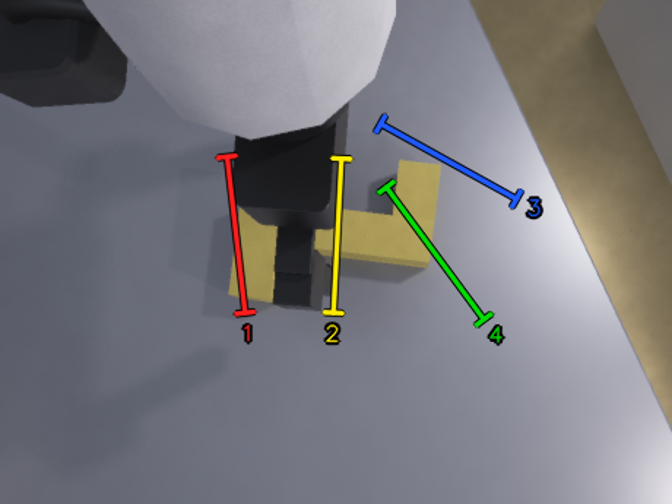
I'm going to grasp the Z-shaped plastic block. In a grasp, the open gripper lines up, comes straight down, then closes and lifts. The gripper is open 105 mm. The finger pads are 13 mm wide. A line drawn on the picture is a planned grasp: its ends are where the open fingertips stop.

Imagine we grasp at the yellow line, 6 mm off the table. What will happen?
It's held firmly, and lifts cleanly.
